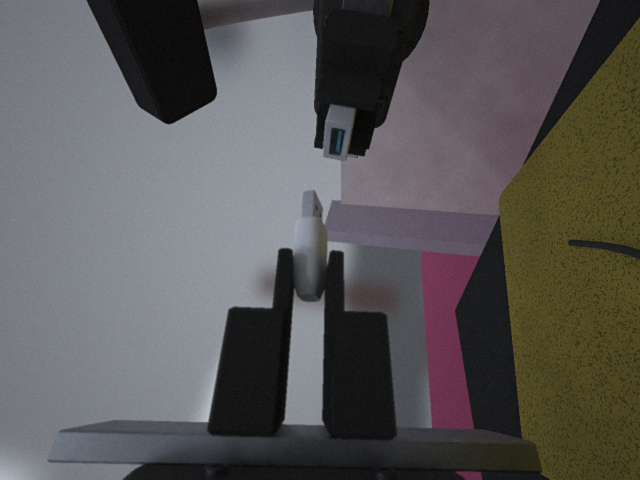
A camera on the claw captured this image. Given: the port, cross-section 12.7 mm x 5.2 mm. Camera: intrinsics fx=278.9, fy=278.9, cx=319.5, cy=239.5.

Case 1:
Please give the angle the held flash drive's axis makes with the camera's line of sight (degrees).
54°
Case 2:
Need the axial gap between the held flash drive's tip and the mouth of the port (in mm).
22.5 mm
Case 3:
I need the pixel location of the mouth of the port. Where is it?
(336, 142)
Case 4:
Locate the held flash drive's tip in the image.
(313, 199)
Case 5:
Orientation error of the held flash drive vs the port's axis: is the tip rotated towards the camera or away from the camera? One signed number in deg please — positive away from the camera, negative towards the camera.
-4
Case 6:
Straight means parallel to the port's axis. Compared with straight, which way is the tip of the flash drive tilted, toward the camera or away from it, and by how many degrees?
Toward the camera, 4°
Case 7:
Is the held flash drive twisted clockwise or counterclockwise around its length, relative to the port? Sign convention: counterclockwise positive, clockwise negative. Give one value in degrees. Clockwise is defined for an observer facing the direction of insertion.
19
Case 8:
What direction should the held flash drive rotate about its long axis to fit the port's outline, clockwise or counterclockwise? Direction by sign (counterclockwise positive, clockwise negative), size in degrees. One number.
-19
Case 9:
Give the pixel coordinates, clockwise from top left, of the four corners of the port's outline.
(331, 127), (345, 129), (340, 156), (328, 154)
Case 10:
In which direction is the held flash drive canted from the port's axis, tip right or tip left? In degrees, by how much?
left, 10°
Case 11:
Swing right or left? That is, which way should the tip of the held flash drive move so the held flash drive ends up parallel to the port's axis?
right
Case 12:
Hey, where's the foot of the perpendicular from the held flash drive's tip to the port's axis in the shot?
(326, 183)
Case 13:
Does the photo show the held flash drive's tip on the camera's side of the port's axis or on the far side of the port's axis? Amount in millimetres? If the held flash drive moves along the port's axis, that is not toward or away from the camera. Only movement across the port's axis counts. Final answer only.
far side, 10.6 mm
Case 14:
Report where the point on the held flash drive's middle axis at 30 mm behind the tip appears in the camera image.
(309, 273)
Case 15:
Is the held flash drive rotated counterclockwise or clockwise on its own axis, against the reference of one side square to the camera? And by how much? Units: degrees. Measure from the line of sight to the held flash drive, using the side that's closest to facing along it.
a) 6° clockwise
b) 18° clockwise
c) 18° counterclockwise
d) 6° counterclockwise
c
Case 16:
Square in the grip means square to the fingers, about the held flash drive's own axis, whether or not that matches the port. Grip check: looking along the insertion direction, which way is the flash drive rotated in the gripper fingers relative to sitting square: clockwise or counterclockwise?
Counterclockwise
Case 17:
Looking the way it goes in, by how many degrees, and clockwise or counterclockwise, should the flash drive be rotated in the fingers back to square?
It should be rotated 18° clockwise back to square.
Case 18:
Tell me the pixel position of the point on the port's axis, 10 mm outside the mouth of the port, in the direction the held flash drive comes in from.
(332, 159)
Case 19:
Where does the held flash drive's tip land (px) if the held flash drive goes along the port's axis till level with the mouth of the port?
(323, 160)
